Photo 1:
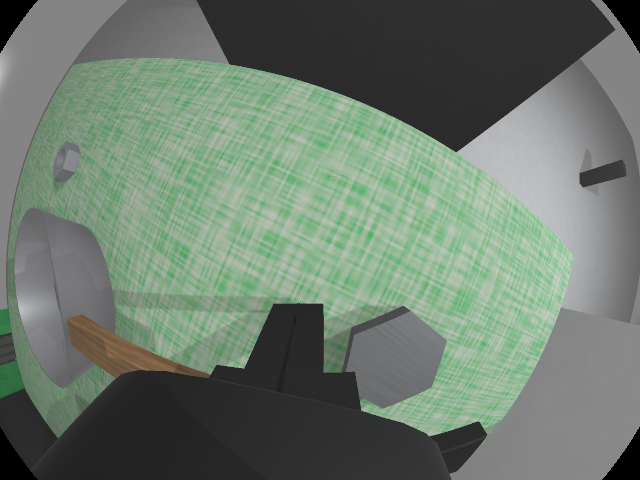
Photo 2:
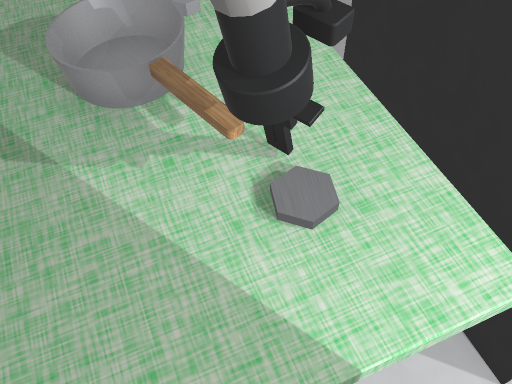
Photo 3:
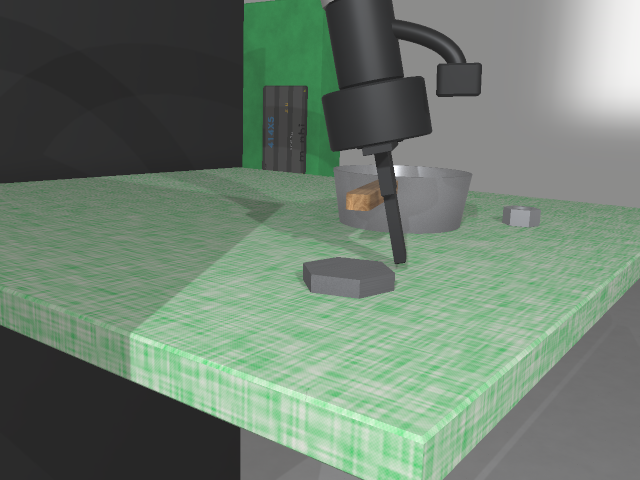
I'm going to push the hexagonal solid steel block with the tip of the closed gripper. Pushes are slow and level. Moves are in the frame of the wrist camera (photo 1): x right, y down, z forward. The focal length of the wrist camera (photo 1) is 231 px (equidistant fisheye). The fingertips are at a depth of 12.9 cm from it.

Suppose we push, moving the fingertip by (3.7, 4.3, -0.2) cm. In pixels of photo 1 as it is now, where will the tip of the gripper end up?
(359, 372)

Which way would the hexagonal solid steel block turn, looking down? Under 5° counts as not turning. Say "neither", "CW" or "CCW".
CCW
